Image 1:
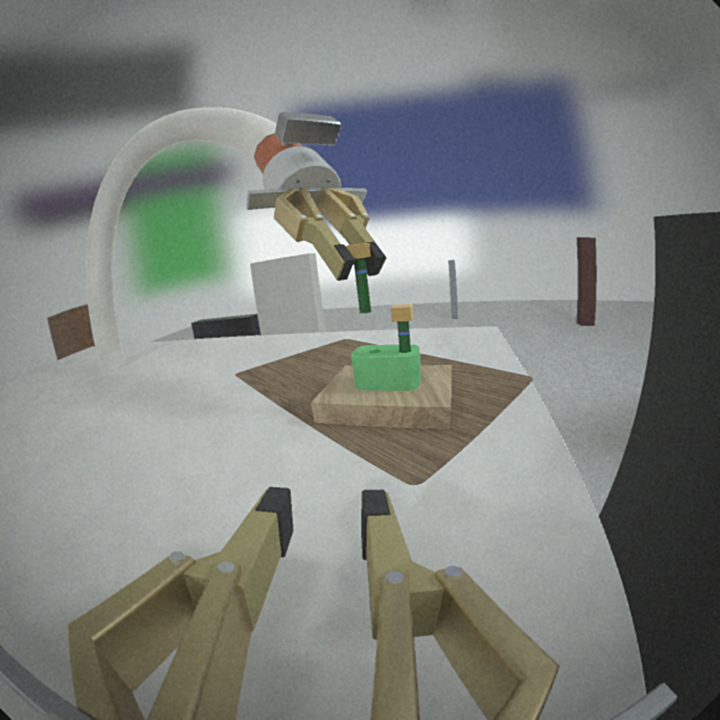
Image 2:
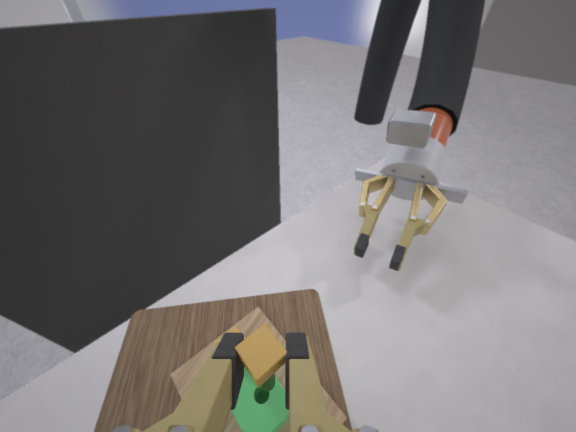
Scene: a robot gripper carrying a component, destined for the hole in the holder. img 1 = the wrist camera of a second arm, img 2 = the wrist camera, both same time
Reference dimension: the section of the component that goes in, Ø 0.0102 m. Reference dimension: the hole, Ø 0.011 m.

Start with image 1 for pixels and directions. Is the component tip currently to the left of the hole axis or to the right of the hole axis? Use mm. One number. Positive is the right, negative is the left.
-4.6
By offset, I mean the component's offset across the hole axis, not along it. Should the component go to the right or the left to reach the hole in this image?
The right
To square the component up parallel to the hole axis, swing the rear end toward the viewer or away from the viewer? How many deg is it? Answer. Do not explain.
away, 0.5°
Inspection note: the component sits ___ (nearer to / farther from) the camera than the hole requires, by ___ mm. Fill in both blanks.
Nearer to, 3.7 mm
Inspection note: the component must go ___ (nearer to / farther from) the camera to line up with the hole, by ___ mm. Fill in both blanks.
Farther from, 3.7 mm
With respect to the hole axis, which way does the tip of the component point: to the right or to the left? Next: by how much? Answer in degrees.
right, 0.7°
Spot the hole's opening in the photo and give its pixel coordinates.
(374, 351)
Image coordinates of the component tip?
(365, 312)
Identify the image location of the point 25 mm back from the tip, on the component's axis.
(362, 283)
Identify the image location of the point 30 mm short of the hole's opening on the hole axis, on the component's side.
(371, 318)
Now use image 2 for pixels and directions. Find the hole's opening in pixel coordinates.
(261, 394)
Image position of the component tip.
(267, 381)
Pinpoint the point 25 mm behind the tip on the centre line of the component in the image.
(264, 370)
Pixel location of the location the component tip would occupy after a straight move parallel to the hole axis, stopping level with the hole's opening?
(270, 393)
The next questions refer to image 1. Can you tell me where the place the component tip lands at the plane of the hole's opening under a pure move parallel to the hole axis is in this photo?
(369, 353)
